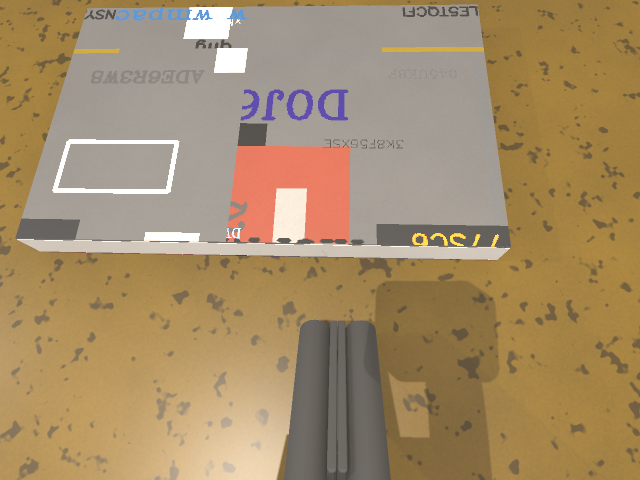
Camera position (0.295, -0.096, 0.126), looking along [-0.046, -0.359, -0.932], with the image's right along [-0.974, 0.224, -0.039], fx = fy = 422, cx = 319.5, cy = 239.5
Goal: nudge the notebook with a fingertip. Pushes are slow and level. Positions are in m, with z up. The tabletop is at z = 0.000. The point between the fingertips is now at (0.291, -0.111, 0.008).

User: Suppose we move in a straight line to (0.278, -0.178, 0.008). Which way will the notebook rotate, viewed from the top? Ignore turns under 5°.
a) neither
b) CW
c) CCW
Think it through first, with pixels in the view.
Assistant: The push goes from (337, 341) to (326, 133).
In the view, it goes mostly up.
The center of mass is at (271, 121).
The push's line passes right of the center of mass.
Pushing up, right of the center of mass, turns it counterclockwise.
Answer: c

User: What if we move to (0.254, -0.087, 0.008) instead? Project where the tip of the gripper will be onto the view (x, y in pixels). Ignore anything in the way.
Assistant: (499, 400)

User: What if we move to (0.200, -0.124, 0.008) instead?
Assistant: (628, 226)

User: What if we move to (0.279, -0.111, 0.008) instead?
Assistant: (381, 330)
